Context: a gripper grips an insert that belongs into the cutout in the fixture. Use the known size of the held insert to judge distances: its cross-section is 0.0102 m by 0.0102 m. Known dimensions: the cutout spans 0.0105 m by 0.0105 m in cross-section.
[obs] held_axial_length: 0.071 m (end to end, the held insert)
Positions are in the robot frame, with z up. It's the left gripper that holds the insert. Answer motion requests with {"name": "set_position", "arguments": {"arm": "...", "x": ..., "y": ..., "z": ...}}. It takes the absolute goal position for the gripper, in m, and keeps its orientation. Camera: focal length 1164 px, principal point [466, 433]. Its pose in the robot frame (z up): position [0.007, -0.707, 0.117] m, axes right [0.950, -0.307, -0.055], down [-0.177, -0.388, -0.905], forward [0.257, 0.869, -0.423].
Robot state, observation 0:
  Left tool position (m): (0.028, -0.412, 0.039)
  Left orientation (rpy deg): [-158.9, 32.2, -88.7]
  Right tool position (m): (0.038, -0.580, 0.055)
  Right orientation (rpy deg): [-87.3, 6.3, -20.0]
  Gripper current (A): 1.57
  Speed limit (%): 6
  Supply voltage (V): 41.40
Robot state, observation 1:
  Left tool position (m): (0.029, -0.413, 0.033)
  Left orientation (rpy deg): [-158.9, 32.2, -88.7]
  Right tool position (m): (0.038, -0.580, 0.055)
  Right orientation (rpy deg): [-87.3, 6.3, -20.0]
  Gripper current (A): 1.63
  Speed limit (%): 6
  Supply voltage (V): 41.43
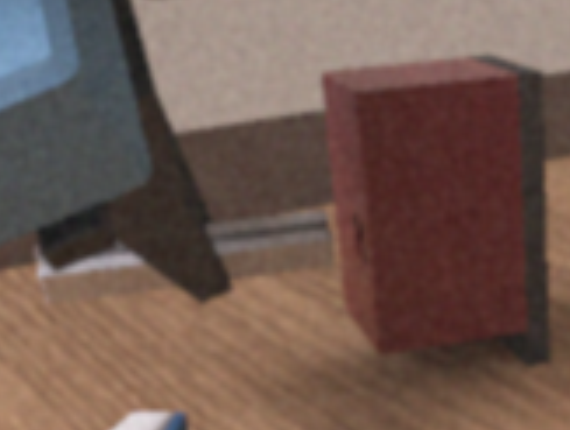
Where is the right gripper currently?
(0.038, -0.580, 0.055)
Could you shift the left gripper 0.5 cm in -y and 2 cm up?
{"name": "set_position", "arguments": {"arm": "left", "x": 0.029, "y": -0.418, "z": 0.053}}
